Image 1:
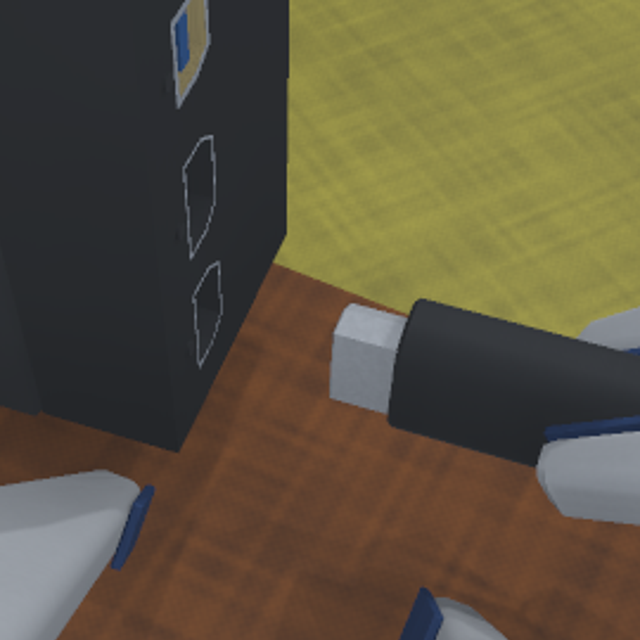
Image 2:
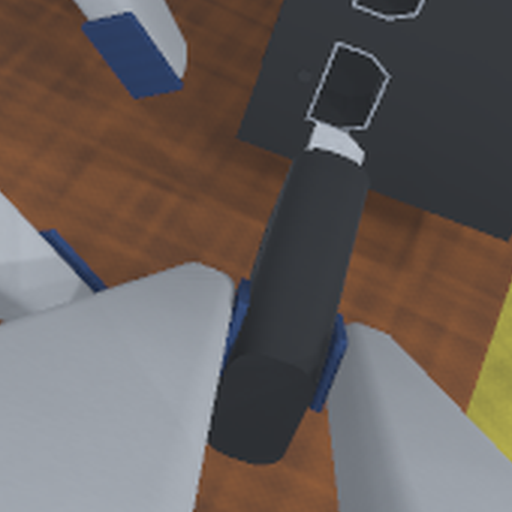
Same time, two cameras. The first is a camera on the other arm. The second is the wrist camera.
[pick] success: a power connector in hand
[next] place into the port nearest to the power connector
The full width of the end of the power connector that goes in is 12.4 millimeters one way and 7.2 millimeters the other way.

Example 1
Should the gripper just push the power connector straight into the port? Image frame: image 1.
Yes. It's lined up and straight, so push it straight in.
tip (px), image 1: (339, 346)
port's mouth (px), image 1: (208, 310)
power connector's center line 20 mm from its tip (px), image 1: (491, 387)
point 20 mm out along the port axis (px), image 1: (354, 350)
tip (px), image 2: (327, 166)
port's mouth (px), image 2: (349, 91)
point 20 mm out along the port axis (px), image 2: (325, 175)
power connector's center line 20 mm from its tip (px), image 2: (299, 264)
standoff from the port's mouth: 1.79 cm
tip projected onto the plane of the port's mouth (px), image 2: (349, 91)
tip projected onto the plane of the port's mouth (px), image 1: (208, 310)
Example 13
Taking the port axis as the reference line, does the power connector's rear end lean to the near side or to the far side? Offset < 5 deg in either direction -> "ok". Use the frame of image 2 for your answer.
ok
